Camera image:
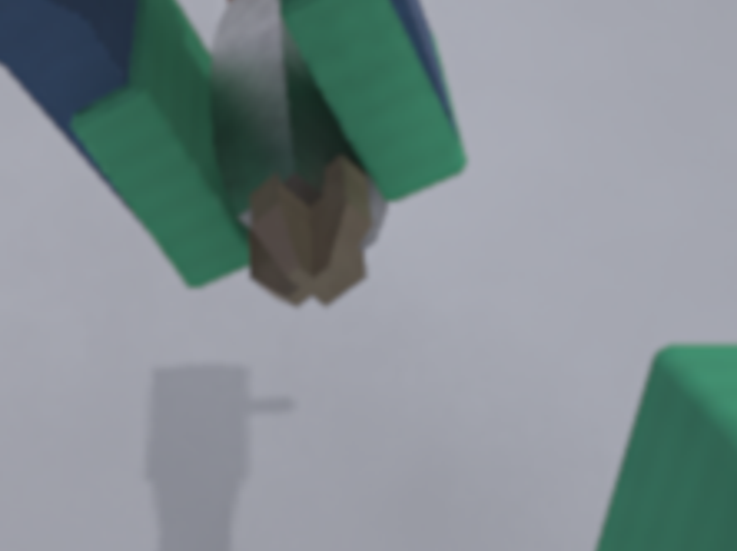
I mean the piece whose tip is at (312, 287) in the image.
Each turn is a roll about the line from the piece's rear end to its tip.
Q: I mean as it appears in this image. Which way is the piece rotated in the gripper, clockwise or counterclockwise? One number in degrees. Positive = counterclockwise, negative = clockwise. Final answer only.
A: 16.6
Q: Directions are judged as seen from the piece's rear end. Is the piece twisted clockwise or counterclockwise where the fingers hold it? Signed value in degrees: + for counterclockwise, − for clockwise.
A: -16.6
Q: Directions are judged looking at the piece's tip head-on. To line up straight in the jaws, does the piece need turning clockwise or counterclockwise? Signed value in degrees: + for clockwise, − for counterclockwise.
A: 16.6
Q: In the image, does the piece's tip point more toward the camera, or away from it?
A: Toward
